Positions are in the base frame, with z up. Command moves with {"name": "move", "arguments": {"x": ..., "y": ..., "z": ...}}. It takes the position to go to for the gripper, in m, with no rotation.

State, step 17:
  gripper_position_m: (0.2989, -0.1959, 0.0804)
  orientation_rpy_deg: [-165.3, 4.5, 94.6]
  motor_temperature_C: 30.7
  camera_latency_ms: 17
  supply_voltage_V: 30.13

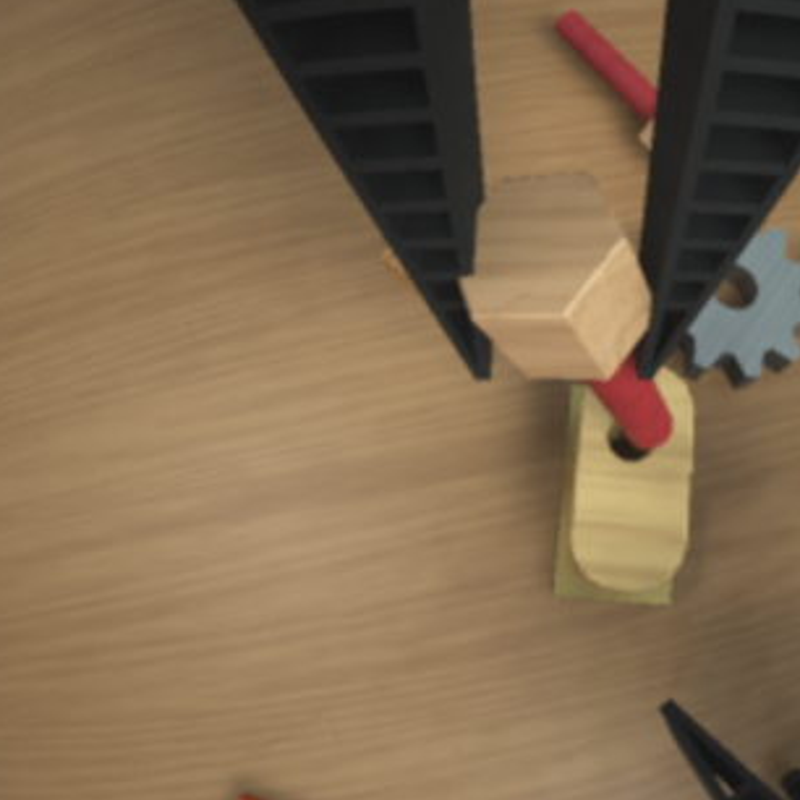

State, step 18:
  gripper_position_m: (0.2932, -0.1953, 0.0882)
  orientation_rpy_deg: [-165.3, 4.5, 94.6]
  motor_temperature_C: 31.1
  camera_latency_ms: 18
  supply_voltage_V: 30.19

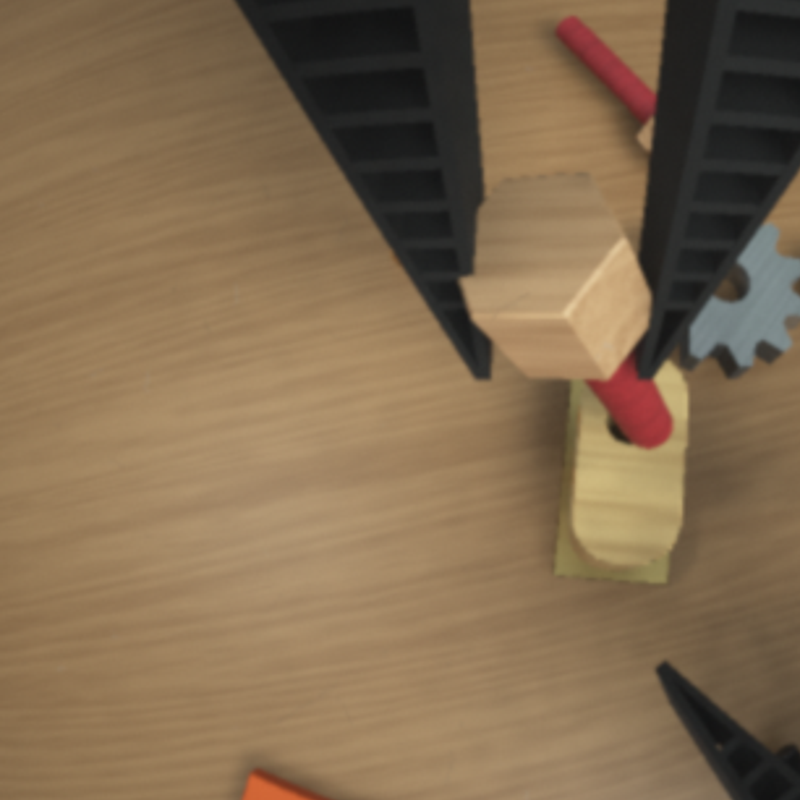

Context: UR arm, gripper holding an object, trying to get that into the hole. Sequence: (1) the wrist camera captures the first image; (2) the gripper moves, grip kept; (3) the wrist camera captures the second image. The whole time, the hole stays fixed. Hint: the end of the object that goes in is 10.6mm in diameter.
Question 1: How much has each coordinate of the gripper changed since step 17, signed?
(-0.0057, 0.0006, 0.0078)

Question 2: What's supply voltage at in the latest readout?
30.19 V

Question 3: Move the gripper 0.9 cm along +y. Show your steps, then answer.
Now at (0.2932, -0.1953, 0.0882)
Move by (0.0000, 0.0090, 0.0000)
x: 0.2932 + 0.0000 = 0.2932
y: -0.1953 + 0.0090 = -0.1863
z: 0.0882 + 0.0000 = 0.0882
Final answer: {"name": "move", "arguments": {"x": 0.2932, "y": -0.1863, "z": 0.0882}}
